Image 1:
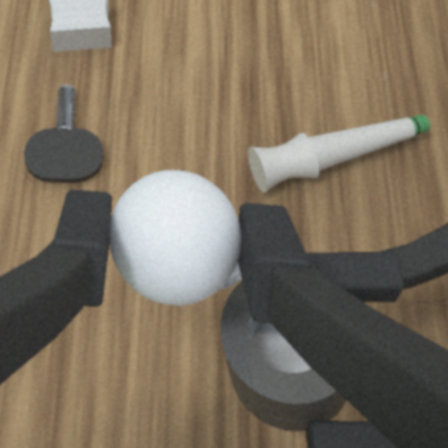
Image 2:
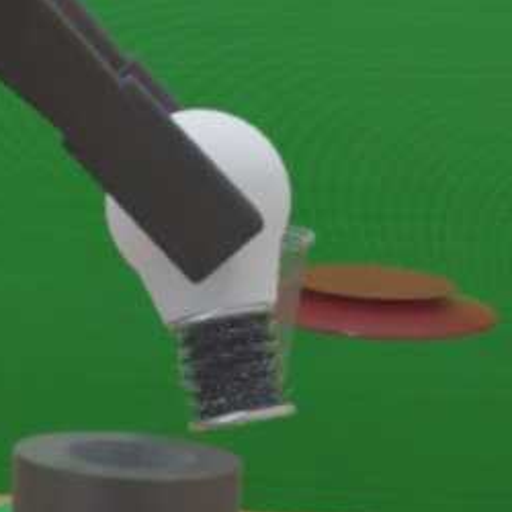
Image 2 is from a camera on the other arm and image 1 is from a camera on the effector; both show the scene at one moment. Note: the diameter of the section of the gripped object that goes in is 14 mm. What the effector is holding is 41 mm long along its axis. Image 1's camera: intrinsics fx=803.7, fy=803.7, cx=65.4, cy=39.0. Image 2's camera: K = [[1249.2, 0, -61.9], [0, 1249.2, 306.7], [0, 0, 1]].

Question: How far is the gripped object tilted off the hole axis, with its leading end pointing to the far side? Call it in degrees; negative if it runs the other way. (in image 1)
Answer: 13
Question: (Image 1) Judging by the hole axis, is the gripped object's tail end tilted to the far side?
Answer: no
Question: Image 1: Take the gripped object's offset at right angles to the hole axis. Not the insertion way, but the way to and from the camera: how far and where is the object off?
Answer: 15.3 mm too far from the camera
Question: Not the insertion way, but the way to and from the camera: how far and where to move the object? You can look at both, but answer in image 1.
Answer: 15.3 mm closer to the camera
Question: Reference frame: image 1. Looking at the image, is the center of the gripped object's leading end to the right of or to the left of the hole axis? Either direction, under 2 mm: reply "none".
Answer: left
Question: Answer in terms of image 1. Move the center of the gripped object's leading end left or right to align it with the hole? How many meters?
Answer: right, 0.0123 m
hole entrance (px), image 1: (288, 331)
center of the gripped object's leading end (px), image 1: (217, 255)
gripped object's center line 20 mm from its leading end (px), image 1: (189, 243)
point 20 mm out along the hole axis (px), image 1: (288, 298)
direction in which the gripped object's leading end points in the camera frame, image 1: [0.43, 0.34, 0.84]
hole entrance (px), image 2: (126, 453)
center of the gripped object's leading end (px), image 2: (242, 422)
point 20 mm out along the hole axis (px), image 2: (135, 284)
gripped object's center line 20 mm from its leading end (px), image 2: (210, 268)
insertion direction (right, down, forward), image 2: [-0.04, 1.00, 0.09]
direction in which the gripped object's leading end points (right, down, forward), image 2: [0.17, 0.97, -0.15]
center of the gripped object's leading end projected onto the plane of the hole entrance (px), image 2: (241, 440)
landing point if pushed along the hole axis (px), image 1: (218, 259)
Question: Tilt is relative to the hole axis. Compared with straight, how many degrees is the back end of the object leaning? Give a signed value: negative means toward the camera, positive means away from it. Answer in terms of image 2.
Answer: +11°
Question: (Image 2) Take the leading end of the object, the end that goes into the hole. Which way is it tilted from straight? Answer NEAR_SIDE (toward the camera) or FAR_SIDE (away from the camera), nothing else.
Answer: NEAR_SIDE
